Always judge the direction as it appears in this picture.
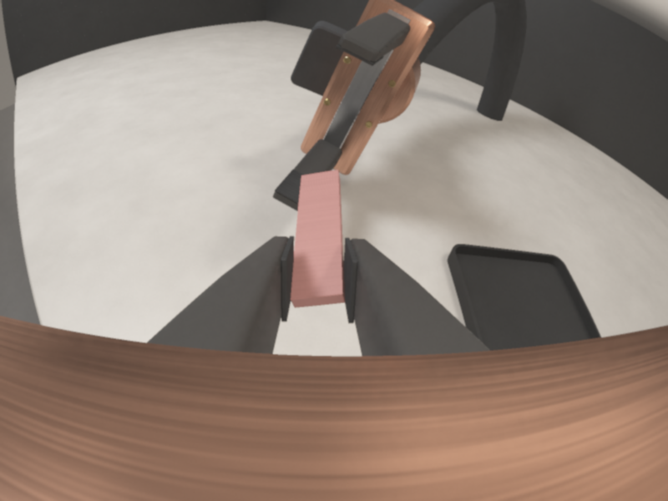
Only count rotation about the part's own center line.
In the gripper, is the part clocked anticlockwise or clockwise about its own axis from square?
anticlockwise
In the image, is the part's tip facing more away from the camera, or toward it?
away
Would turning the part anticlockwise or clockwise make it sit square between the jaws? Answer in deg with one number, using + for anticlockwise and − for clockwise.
-13
